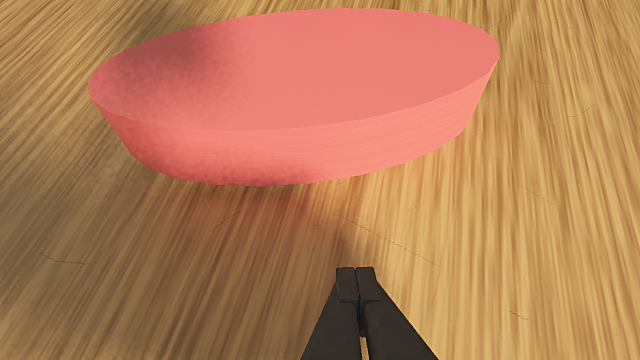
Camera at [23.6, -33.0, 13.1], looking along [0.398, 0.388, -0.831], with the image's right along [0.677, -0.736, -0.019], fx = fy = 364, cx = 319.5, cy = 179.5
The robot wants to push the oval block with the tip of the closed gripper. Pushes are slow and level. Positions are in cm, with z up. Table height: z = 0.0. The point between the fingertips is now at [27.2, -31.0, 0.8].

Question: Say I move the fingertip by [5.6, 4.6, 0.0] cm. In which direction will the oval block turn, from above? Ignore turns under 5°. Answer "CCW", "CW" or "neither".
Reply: CCW
